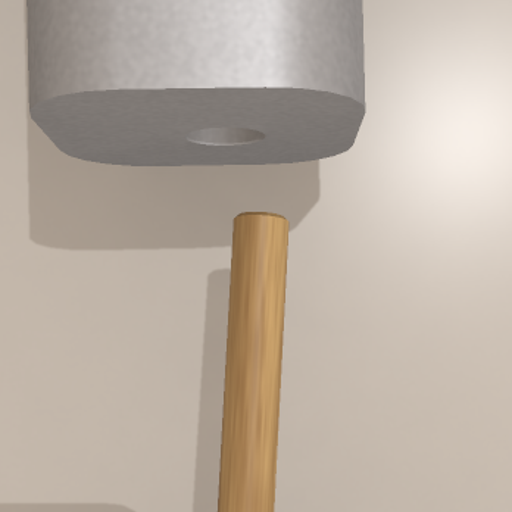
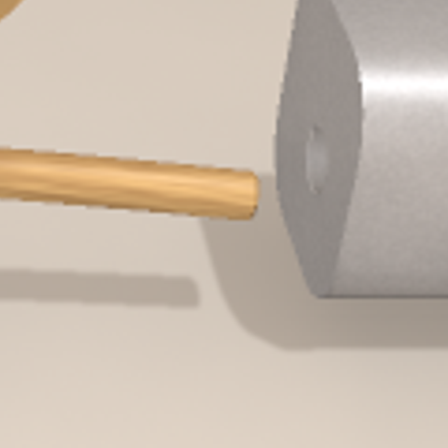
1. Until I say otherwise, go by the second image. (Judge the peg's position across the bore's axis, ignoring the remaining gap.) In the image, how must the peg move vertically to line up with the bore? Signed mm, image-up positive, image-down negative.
+4.4 mm

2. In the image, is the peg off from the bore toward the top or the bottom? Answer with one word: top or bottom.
bottom

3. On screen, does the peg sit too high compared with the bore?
No

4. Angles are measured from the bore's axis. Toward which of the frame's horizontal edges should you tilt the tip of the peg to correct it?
Toward the top edge

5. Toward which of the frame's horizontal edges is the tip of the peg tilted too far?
Toward the bottom edge

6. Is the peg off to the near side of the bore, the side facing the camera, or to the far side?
near

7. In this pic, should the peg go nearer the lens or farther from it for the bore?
Farther

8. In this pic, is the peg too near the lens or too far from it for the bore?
Too near
